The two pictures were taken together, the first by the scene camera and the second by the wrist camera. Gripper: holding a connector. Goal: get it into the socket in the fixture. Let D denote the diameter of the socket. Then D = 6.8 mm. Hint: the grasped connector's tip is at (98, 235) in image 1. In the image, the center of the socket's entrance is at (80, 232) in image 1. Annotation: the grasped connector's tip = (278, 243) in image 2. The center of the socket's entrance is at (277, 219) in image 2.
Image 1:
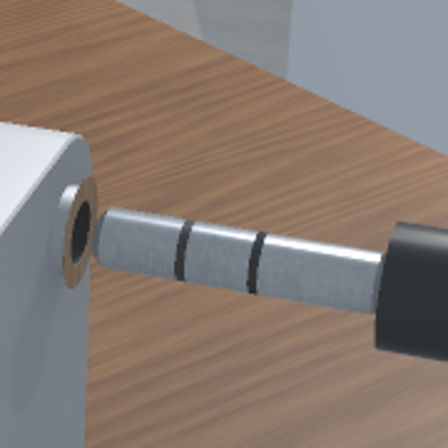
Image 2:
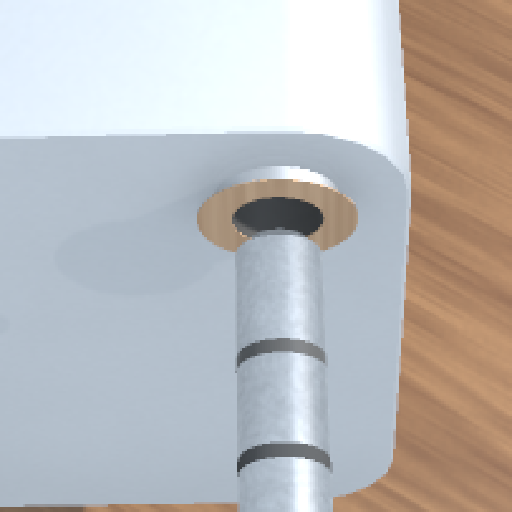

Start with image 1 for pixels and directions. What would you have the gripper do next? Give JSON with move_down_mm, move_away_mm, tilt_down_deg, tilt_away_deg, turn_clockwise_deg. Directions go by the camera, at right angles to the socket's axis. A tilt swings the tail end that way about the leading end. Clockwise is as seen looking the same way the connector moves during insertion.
{"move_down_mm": 0.0, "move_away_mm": 0.0, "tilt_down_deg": 0, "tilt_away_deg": 0, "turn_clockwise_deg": 0}
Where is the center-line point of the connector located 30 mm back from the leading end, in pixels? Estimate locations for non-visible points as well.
(387, 285)
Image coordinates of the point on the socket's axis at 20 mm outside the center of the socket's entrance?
(269, 264)
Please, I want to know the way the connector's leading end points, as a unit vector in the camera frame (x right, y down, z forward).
[-0.94, -0.16, 0.30]
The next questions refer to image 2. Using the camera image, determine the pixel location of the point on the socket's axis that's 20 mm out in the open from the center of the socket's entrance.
(284, 483)
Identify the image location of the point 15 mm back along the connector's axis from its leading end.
(283, 440)
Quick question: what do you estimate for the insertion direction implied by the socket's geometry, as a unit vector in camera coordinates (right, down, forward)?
[0.00, -0.77, 0.64]
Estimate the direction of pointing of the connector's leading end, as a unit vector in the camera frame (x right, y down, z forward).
[0.00, -0.77, 0.64]
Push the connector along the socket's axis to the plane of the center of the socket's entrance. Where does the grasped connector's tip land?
(277, 219)
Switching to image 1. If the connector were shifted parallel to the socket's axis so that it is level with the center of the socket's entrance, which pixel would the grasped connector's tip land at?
(80, 232)
